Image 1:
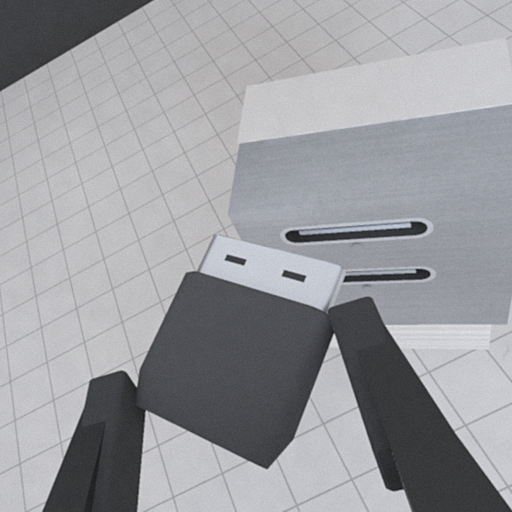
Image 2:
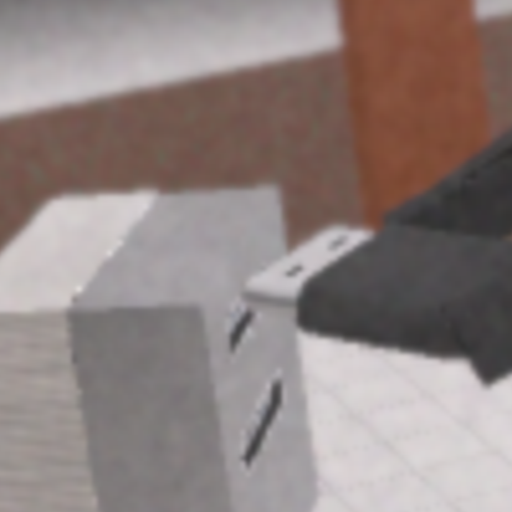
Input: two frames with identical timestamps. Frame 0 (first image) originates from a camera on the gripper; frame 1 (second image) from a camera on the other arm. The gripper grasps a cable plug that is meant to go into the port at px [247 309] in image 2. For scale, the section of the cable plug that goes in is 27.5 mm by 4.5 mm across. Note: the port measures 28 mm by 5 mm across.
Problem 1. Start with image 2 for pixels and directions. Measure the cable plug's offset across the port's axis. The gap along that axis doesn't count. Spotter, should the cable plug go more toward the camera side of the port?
No
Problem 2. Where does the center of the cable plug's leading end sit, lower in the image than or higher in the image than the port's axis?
higher
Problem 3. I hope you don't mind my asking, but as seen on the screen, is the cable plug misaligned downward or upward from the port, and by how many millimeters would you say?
Upward, 5.7 mm
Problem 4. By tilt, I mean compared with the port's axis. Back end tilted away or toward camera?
toward
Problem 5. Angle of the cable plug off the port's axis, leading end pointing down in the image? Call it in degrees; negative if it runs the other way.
-12
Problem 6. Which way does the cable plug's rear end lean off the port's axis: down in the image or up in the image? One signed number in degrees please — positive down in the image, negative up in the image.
12
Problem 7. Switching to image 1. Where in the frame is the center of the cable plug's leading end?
(275, 252)
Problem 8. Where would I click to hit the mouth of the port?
(352, 232)
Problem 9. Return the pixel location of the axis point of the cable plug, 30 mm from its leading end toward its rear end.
(211, 401)
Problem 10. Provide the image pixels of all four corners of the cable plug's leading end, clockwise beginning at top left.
(211, 232), (342, 265), (347, 275), (219, 242)
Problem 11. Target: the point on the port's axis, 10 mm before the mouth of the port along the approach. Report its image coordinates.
(351, 275)
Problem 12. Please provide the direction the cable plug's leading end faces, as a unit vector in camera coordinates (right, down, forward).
[0.42, -0.87, 0.27]
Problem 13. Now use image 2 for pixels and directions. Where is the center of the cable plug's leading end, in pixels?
(290, 267)
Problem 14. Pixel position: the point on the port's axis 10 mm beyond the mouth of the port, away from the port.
(312, 305)
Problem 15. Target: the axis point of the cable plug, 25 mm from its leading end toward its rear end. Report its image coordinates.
(451, 294)
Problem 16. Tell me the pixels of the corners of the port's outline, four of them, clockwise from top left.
(263, 262), (267, 293), (229, 359), (224, 326)
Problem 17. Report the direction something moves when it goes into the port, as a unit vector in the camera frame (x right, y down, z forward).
[-0.96, 0.07, 0.25]
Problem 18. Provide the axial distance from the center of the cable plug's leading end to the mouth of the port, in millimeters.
10.5 mm
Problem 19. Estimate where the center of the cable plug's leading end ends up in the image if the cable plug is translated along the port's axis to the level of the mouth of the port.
(219, 271)
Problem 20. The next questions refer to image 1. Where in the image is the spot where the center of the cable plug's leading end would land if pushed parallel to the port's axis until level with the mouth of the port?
(280, 208)
